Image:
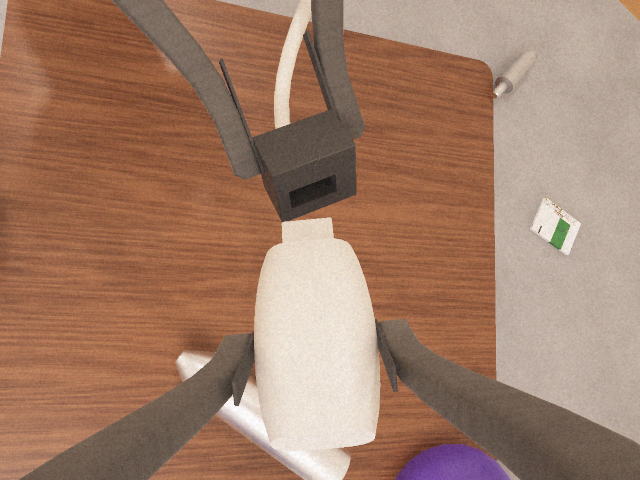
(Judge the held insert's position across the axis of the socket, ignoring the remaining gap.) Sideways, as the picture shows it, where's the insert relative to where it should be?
Too far left
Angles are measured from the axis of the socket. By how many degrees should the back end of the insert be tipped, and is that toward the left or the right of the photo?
19°, toward the right.
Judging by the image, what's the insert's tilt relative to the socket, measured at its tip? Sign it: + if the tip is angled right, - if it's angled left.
19°
